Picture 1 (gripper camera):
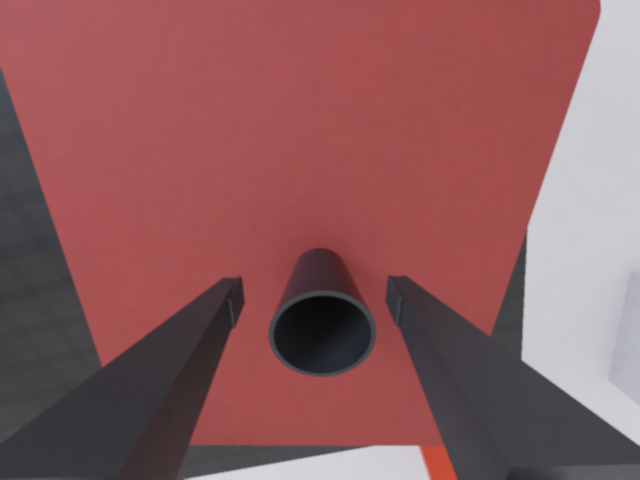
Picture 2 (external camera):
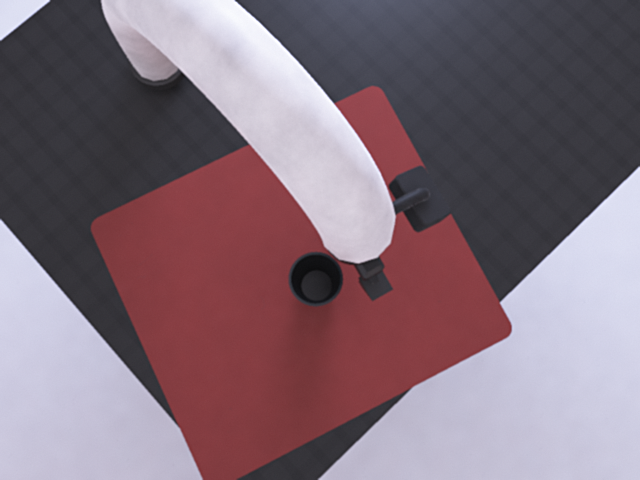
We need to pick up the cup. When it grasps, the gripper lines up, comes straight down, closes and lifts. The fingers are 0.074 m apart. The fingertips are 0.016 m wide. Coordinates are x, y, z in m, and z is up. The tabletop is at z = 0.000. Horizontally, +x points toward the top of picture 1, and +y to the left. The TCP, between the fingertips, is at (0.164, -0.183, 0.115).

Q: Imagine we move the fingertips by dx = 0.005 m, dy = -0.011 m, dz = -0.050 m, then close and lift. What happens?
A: The fingers miss it, and close on air.
